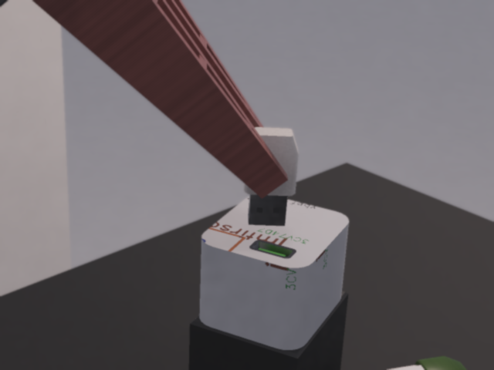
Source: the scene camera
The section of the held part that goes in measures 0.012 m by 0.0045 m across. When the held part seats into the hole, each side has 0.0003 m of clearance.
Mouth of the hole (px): x=272, y=249
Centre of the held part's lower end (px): x=266, y=222
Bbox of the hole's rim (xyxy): [252, 241, 293, 257]
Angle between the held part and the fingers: 41 degrees
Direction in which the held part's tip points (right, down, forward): [-0.06, 0.90, 0.43]
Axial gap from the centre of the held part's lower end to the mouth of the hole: 10 mm
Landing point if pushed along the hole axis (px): x=264, y=249
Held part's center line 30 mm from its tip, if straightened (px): x=271, y=136
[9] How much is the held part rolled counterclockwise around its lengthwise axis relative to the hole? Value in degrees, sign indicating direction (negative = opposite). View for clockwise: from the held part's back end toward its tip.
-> 29
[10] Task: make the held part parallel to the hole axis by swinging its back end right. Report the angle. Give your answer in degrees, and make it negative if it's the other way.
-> -1
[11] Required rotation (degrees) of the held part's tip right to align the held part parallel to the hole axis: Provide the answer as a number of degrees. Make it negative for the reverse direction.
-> 1
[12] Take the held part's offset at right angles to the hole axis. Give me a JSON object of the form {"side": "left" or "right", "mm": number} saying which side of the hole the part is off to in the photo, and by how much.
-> {"side": "left", "mm": 3}
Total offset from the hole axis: 3 mm
